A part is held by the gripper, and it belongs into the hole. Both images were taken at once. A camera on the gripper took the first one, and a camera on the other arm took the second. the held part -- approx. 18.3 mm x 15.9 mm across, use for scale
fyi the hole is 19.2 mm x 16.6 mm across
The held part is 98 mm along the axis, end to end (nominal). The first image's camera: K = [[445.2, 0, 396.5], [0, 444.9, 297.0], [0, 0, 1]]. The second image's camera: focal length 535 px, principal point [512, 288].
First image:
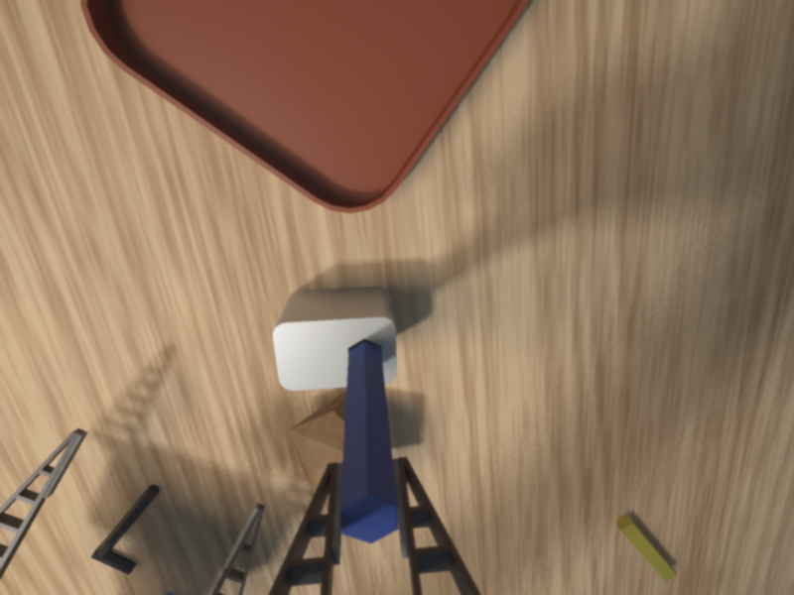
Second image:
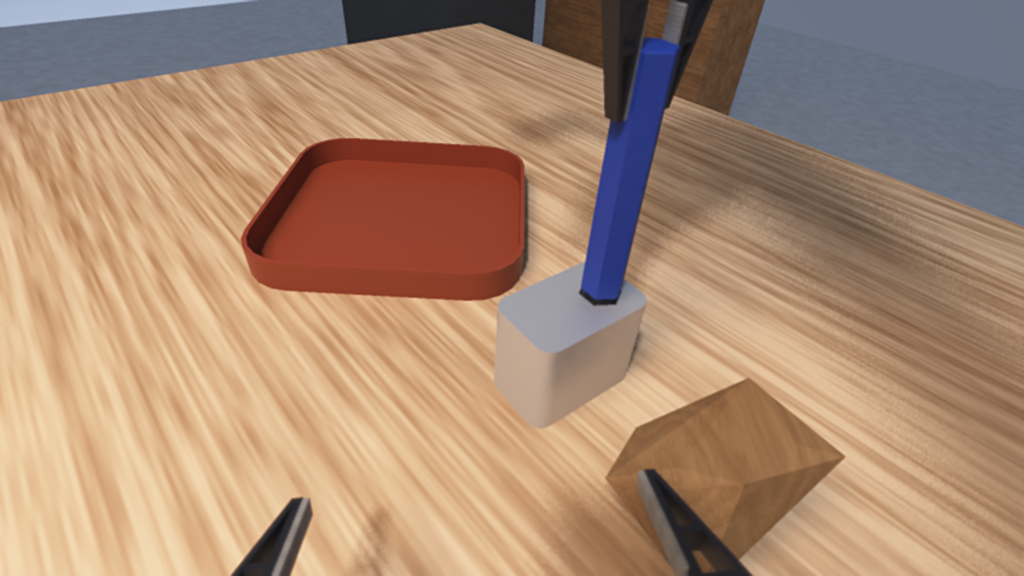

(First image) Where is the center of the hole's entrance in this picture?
[365, 355]
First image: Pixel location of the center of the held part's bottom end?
[365, 358]
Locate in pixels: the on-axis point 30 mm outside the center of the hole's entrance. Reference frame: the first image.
[366, 388]
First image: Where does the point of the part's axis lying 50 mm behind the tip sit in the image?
[367, 419]
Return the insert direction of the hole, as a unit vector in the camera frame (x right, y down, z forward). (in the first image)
[-0.08, -0.34, 0.94]
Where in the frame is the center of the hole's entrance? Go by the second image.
[600, 292]
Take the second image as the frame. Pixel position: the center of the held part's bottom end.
[601, 287]
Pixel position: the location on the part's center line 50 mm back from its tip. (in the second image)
[623, 182]
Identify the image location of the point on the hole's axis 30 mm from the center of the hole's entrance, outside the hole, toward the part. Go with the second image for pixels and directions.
[612, 234]
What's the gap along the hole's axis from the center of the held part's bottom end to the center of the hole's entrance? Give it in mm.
2.7 mm
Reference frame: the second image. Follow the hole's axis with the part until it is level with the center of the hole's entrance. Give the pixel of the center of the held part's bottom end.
[600, 292]
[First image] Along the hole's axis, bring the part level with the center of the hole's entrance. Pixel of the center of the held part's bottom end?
[365, 356]
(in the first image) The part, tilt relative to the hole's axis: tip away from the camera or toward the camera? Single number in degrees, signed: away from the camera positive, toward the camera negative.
0
